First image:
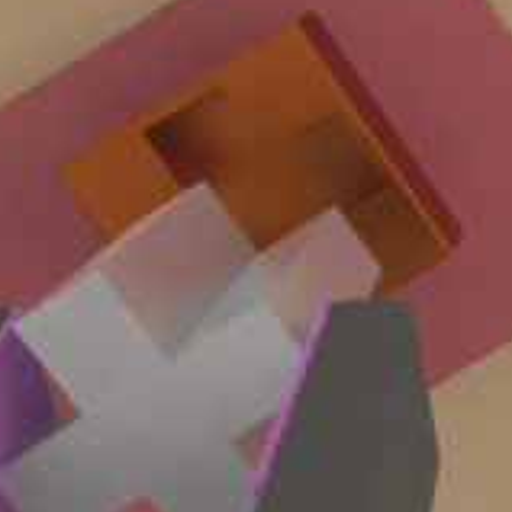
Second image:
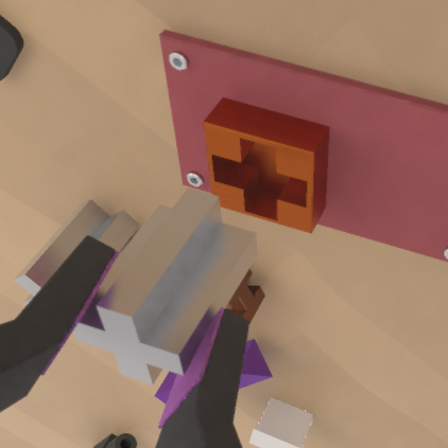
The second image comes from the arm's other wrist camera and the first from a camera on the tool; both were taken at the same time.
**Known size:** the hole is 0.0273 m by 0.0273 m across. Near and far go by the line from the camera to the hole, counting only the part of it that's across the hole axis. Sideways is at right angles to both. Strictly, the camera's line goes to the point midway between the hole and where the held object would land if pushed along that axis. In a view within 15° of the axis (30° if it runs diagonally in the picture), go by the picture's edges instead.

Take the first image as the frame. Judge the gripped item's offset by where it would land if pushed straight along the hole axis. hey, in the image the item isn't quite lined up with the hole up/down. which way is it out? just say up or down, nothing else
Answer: down
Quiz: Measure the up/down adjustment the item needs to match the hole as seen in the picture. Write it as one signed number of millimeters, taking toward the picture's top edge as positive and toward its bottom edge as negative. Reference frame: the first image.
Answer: +4.0 mm
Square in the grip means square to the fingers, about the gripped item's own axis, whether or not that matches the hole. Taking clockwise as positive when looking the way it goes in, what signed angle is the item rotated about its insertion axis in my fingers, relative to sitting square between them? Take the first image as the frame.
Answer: -31°
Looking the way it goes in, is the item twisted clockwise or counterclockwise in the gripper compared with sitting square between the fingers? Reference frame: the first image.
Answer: It's twisted counterclockwise in the gripper.
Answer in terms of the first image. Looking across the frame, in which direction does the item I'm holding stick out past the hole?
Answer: To the right.
